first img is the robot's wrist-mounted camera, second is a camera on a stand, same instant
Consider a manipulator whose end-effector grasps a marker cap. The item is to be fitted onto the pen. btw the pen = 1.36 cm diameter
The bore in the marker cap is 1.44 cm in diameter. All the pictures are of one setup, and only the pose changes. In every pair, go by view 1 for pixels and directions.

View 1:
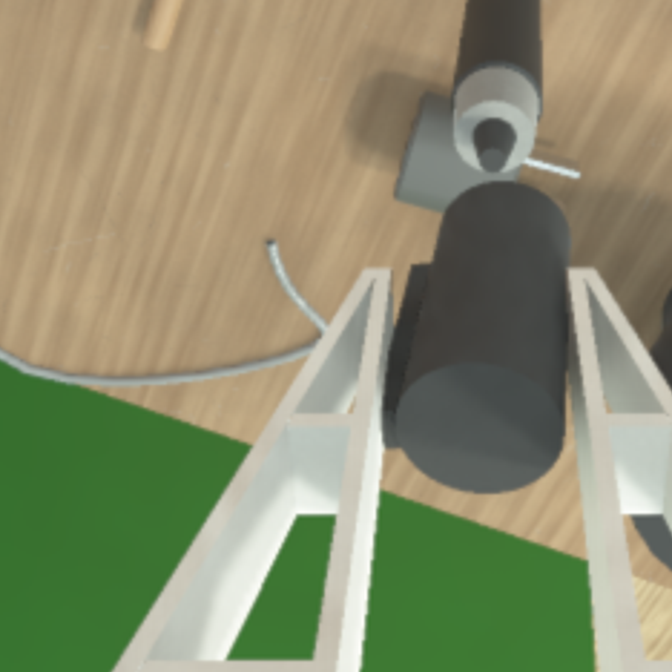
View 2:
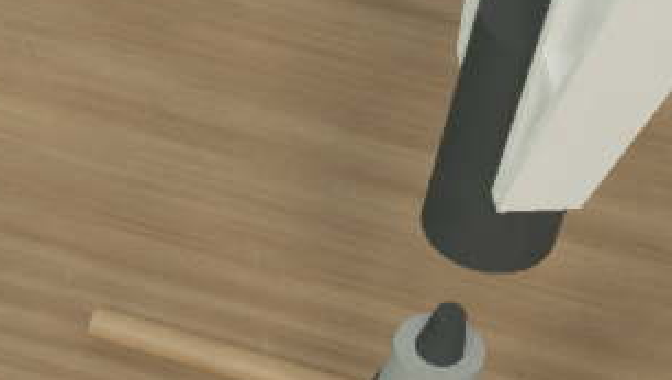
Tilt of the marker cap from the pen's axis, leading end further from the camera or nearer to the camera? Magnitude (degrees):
0 degrees

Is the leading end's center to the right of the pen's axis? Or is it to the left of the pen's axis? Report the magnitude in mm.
2.3 mm right

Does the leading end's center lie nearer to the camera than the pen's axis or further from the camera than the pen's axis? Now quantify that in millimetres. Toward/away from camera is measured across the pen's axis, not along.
0.1 mm nearer

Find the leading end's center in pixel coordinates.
(504, 236)

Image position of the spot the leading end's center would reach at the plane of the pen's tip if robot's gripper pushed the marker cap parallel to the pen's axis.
(508, 161)

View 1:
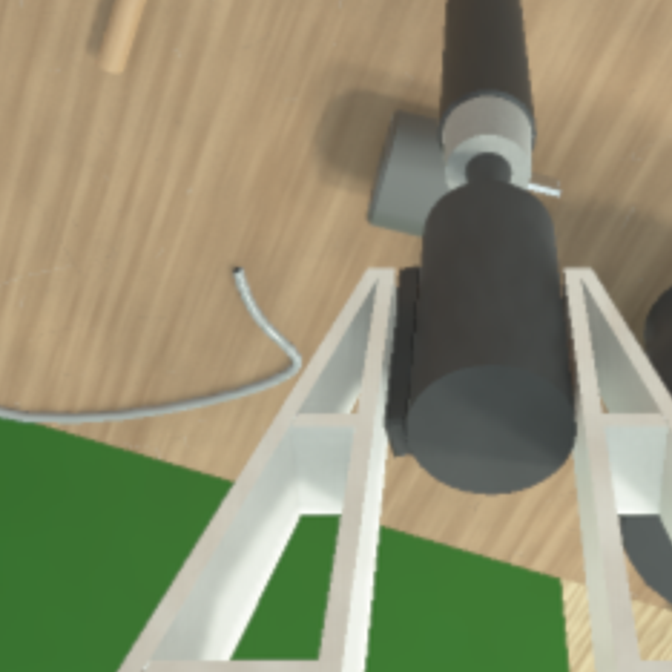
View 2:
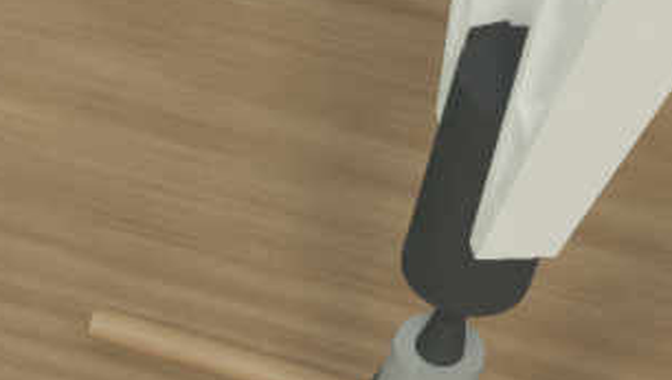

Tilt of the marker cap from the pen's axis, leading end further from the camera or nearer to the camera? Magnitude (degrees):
0 degrees

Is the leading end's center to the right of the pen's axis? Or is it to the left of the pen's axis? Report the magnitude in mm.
0.2 mm left

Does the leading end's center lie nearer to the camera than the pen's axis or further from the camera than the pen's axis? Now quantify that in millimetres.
0.0 mm

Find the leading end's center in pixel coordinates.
(488, 235)

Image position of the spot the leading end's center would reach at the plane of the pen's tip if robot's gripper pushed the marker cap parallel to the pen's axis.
(487, 199)
